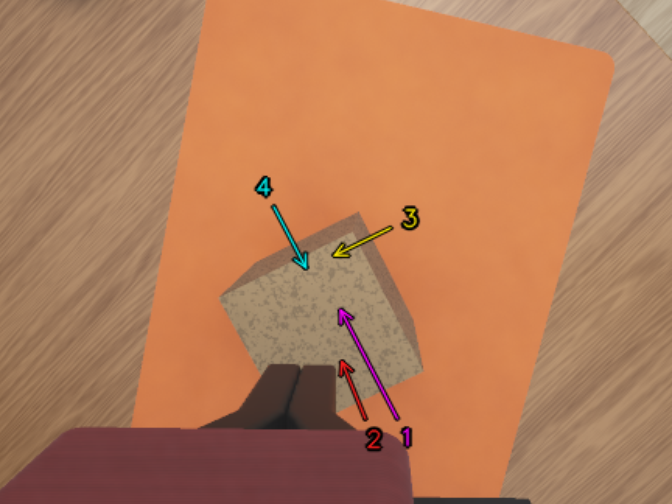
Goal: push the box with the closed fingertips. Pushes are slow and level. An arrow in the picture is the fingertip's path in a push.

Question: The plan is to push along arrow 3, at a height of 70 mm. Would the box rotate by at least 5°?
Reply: Yes
